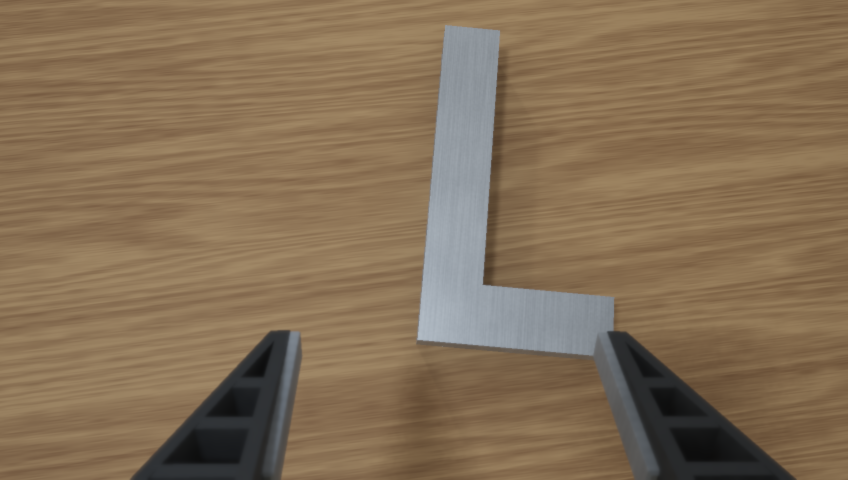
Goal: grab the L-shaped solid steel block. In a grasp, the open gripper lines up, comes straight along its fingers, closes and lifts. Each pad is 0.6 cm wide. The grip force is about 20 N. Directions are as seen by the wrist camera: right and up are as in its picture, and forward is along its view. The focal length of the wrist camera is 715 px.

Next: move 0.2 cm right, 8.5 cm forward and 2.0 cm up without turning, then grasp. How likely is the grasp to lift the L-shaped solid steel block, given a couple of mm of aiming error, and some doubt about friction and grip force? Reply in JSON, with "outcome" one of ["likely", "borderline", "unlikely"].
{"outcome": "borderline"}

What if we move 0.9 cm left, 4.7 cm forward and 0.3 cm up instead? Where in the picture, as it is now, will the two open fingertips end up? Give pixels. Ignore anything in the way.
(299, 304) and (518, 304)

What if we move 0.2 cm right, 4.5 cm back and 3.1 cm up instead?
(258, 150) and (697, 155)
